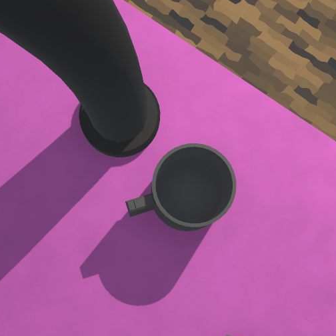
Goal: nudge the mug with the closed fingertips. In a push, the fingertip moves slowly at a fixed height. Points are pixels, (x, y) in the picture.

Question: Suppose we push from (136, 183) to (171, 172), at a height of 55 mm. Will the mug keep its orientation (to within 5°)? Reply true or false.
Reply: false
